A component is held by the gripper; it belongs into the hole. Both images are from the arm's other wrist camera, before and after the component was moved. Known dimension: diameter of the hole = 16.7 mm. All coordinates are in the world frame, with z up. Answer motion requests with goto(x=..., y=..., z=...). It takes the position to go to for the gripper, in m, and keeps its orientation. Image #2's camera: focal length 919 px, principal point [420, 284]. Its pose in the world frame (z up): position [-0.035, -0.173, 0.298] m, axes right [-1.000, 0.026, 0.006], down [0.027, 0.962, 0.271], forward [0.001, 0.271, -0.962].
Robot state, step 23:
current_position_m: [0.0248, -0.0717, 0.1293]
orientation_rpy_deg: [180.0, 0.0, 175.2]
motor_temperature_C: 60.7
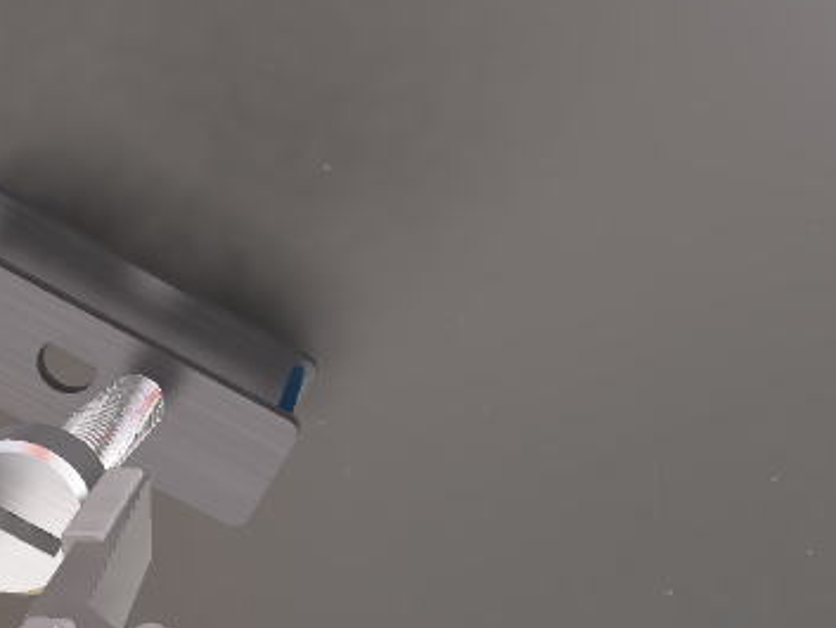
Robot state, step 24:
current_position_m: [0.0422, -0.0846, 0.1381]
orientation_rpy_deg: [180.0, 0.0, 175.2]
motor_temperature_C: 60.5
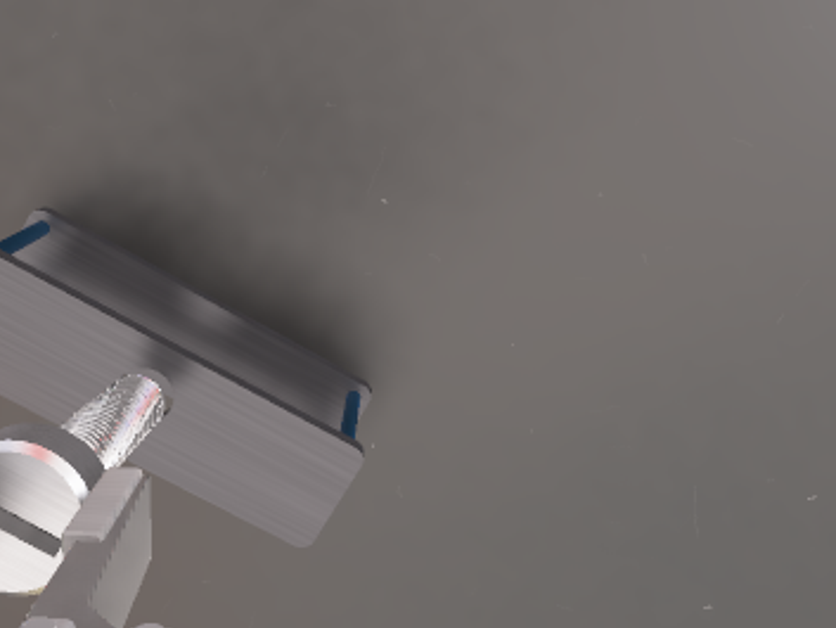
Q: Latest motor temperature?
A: 60.5 C

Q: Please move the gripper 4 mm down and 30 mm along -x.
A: goto(x=0.0122, y=-0.0846, z=0.1341)

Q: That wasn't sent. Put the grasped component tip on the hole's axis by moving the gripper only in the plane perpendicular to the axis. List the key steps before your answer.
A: Now at [0.0422, -0.0846, 0.1381]
Move by [0.0025, 0.0041, 0.0000]
x: 0.0422 + 0.0025 = 0.0447
y: -0.0846 + 0.0041 = -0.0805
z: 0.1381 + 0.0000 = 0.1381
Answer: goto(x=0.0447, y=-0.0805, z=0.1381)
